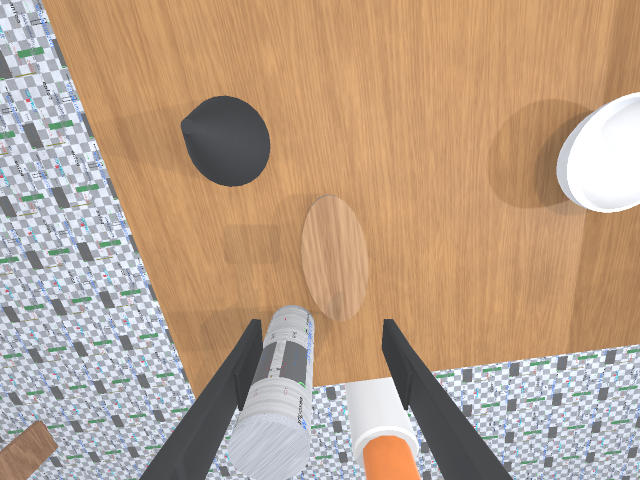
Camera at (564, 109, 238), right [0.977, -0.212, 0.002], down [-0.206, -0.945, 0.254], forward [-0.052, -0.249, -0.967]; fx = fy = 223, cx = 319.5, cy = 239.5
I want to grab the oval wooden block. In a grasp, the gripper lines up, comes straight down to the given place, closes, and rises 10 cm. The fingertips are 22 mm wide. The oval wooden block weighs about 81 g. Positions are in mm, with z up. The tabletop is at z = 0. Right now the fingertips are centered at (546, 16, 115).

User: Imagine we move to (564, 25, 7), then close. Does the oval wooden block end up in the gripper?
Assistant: Yes.

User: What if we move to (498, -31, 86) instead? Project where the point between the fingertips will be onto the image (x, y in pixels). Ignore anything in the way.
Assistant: (278, 368)

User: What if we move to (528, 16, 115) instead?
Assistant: (295, 339)
